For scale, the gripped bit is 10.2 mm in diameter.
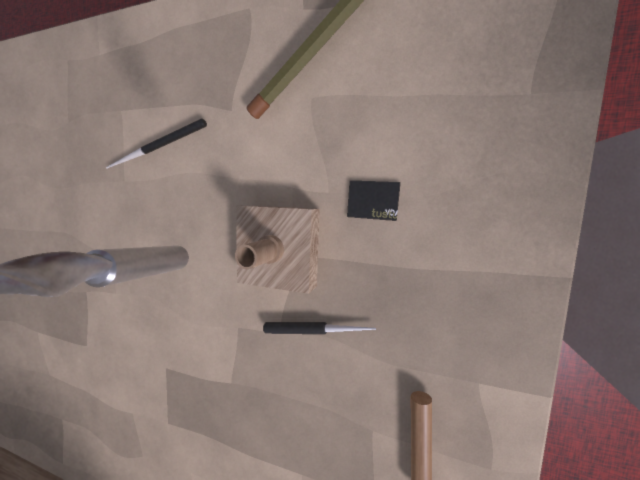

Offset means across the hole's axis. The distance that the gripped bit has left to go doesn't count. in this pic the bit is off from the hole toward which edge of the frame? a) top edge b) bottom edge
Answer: a

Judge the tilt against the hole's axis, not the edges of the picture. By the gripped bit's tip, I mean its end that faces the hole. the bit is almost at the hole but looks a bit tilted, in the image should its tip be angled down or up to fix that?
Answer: its tip should be angled up.

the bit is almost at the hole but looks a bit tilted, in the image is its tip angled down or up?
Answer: its tip is angled down.

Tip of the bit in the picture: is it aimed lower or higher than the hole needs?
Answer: lower

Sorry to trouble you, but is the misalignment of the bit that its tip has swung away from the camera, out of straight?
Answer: Yes
